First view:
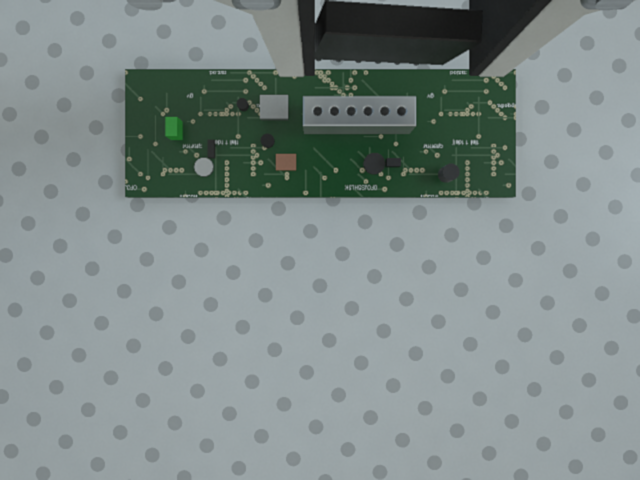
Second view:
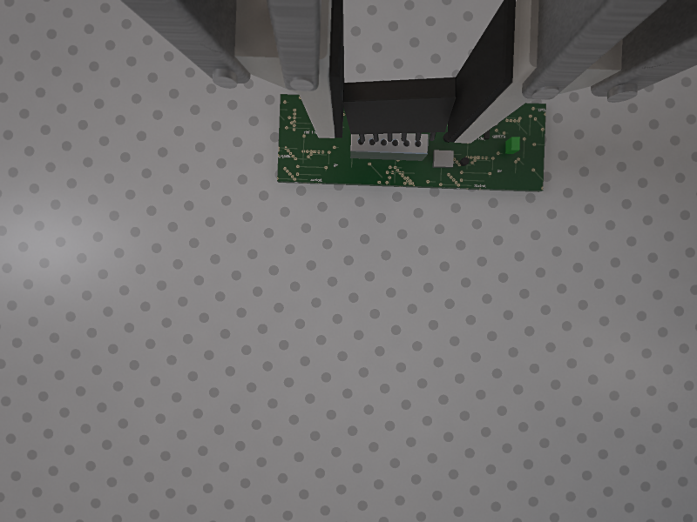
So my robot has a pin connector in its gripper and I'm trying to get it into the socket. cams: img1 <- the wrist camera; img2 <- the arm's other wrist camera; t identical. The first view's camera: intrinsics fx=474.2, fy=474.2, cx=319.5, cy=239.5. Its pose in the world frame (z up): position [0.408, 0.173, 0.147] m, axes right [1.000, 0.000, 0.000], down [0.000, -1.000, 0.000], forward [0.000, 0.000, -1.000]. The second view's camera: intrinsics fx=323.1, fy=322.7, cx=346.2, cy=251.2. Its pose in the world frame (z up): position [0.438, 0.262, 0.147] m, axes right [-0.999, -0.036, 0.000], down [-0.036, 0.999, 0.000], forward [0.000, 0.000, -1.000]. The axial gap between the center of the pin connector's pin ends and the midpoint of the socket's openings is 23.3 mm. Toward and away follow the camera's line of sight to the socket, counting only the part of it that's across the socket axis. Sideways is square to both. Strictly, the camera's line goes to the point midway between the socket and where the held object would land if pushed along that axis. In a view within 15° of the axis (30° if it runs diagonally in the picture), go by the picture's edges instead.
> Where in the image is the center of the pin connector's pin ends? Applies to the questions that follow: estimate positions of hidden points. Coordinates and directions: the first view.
(368, 59)
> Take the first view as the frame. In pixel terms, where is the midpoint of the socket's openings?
(359, 110)
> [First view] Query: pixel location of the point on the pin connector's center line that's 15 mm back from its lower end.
(384, 43)
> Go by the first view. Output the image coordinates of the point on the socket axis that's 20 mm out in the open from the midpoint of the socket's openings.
(366, 89)
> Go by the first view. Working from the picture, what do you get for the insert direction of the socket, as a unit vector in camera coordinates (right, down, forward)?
[0.00, 0.00, 1.00]
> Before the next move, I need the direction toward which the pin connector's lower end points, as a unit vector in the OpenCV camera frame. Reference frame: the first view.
[-0.14, -0.13, 0.98]
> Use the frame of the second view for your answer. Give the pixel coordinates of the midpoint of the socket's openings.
(389, 142)
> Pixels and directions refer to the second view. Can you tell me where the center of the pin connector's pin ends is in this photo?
(396, 139)
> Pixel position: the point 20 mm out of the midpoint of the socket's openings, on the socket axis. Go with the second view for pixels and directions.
(396, 124)
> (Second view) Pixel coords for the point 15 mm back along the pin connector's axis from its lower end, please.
(397, 117)
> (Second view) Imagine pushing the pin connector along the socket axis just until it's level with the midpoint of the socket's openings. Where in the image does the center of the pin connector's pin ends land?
(388, 157)
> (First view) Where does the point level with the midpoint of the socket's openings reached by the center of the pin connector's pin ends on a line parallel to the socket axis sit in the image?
(360, 88)
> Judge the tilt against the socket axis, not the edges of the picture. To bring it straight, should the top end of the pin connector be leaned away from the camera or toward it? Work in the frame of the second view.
Lean it 4 degrees toward the camera.
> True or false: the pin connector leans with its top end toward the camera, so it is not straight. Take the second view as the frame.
False
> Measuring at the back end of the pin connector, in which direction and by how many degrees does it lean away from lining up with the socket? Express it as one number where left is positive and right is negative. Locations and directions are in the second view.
+10°
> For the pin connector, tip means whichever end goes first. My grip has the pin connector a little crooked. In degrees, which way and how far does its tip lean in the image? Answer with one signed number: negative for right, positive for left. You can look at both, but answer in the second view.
-10°
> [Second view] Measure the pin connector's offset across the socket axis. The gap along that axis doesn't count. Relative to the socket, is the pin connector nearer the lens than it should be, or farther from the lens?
Nearer
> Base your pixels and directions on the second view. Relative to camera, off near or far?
Near
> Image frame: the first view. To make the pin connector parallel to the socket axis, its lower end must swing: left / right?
right
